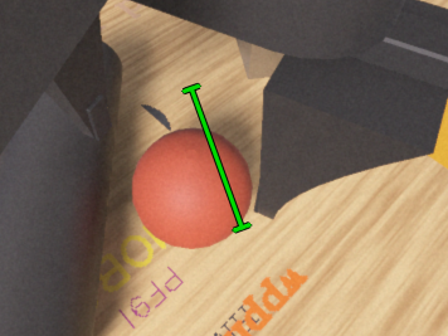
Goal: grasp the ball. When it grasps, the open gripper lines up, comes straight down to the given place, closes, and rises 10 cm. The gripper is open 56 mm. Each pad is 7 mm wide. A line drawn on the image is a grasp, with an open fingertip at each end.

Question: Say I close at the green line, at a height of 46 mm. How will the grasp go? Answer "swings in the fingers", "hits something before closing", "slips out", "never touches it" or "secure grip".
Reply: never touches it
